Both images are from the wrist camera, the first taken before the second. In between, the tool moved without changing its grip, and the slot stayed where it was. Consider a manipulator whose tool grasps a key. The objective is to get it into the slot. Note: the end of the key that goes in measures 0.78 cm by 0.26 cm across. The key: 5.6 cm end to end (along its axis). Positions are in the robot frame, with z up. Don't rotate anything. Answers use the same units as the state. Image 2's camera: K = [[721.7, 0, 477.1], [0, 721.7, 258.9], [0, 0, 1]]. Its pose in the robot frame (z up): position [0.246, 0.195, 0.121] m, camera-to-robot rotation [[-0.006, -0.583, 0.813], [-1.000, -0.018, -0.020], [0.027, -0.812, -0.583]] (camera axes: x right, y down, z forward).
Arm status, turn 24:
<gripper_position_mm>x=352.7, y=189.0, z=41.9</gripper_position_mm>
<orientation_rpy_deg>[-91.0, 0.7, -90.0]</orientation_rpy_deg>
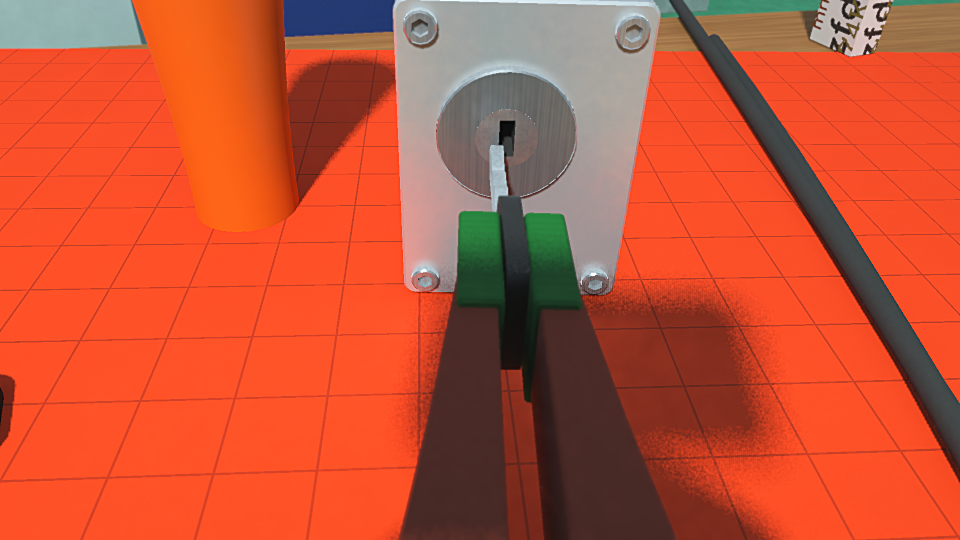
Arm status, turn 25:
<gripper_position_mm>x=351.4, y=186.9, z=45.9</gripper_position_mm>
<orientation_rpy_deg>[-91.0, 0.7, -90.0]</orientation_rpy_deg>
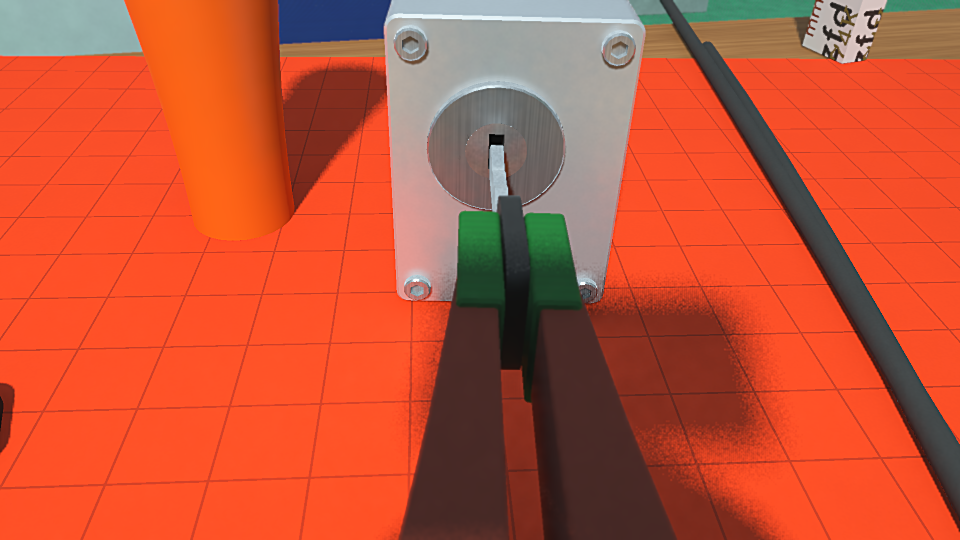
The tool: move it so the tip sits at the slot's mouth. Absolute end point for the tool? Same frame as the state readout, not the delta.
x=352.9, y=186.7, z=45.3
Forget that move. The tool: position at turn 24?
x=352.7, y=189.0, z=41.9
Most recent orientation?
[-91.0, 0.7, -90.0]
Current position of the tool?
x=351.4, y=186.9, z=45.9
